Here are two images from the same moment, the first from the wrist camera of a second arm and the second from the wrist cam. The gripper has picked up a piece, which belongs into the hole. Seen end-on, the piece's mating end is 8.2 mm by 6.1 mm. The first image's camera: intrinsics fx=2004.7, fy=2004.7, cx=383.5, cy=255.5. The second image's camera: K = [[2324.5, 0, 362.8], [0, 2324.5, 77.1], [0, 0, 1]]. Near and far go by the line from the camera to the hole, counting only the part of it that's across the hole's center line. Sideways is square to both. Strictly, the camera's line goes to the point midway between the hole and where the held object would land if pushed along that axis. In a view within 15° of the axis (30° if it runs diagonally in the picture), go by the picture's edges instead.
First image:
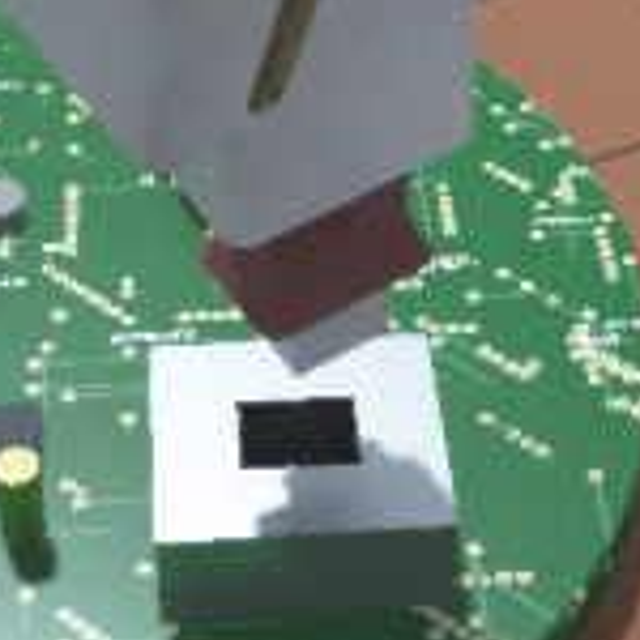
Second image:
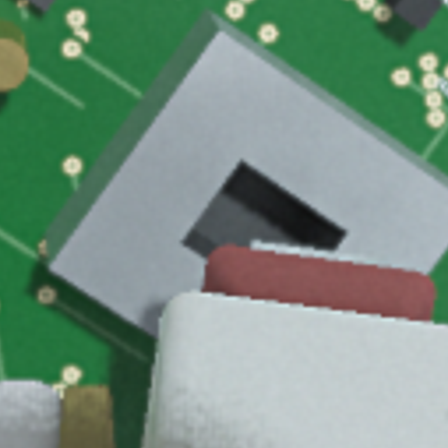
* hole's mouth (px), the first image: (298, 432)
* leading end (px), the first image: (321, 329)
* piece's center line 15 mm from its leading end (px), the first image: (314, 190)
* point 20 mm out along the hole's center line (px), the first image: (300, 237)
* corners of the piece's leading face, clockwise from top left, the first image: (255, 327), (344, 282), (387, 332), (297, 379)
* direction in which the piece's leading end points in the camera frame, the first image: [0.01, 0.66, 0.75]
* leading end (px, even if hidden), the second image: (307, 291)
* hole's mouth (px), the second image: (265, 237)
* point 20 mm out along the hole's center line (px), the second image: (305, 323)
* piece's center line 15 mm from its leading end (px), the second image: (314, 378)
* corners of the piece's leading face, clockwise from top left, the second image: (255, 241), (373, 258), (359, 340), (241, 325)
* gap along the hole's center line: 10.7 mm
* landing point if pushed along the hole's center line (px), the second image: (285, 248)
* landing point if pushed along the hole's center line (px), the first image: (319, 429)
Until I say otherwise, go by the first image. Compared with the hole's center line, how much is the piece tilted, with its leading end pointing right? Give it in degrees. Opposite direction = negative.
3
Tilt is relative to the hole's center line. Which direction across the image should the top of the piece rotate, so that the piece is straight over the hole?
Right
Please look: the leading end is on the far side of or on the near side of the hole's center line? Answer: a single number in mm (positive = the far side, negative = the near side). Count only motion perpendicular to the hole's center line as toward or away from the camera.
0.3
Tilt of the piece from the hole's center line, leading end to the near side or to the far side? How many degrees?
7° to the far side
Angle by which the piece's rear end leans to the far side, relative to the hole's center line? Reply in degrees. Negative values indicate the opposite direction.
-7
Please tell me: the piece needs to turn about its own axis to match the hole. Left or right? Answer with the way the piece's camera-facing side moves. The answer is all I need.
left
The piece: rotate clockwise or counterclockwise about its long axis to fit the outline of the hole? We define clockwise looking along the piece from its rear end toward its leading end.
clockwise
